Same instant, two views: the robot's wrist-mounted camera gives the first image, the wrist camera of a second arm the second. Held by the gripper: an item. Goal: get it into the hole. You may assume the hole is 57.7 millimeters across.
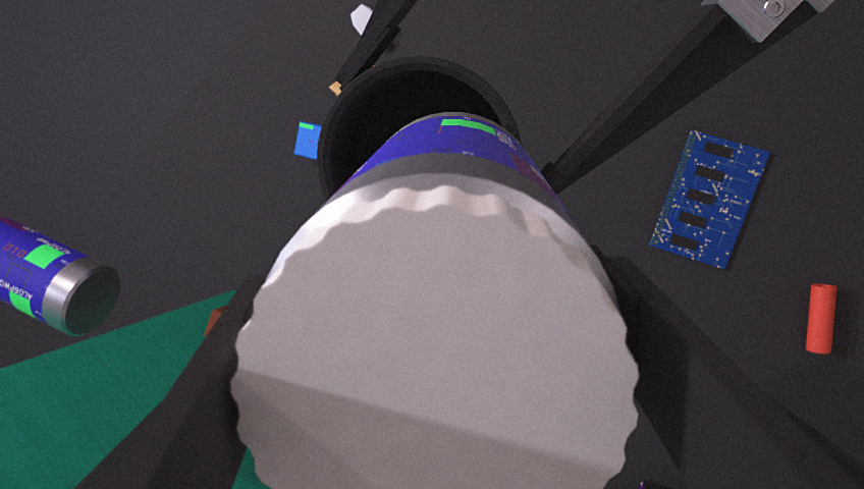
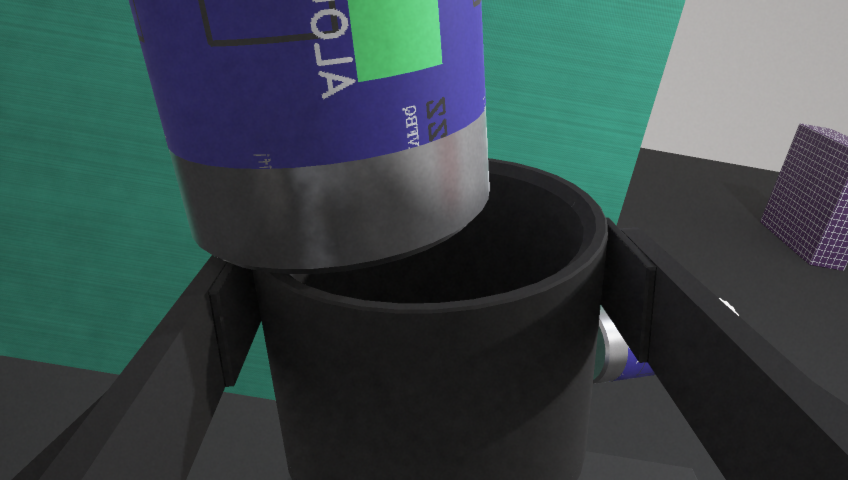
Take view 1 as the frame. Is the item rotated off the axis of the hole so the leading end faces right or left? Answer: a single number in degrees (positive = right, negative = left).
-1
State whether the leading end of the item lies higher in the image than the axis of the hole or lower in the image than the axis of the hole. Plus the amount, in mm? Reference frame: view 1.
Lower, 11 mm
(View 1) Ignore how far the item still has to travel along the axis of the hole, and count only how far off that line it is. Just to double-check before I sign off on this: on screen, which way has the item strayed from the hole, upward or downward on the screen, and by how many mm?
Downward, 11 mm
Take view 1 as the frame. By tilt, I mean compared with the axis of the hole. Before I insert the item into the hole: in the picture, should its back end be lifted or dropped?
Lifted
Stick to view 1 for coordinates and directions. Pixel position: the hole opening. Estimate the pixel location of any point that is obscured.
(418, 163)
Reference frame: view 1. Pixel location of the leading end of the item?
(452, 198)
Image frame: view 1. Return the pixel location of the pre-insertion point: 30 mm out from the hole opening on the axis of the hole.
(408, 174)
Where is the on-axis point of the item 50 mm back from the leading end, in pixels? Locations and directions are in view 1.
(448, 239)
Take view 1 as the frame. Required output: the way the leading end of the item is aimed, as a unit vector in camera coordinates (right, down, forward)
[0.05, -0.26, 0.96]
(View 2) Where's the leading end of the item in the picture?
(343, 208)
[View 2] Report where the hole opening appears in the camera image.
(426, 214)
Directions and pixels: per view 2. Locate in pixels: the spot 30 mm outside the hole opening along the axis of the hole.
(420, 50)
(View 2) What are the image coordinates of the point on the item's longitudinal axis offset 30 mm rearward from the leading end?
(318, 43)
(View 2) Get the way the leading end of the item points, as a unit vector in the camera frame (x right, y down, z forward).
[0.09, 0.90, 0.44]
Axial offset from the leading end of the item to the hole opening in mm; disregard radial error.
2 mm
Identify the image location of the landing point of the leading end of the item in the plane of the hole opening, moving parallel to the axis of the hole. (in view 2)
(344, 216)
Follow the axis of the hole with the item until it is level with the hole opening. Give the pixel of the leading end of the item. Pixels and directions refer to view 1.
(452, 198)
